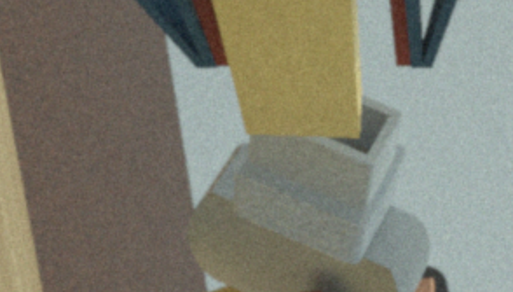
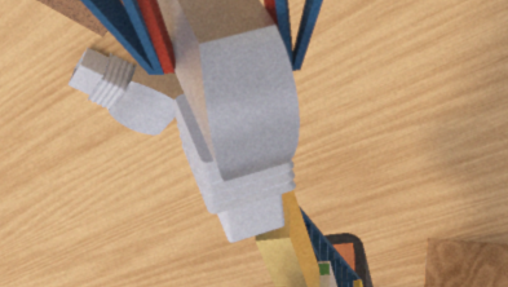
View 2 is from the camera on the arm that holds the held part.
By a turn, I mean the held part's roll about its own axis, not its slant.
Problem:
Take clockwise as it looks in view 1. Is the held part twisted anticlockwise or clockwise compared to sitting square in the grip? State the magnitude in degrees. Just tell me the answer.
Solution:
22° clockwise
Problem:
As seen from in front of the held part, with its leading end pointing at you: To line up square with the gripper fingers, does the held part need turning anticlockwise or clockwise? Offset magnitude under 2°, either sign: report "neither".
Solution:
anticlockwise
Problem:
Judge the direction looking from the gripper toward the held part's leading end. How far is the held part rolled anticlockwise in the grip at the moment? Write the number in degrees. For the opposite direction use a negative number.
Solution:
22
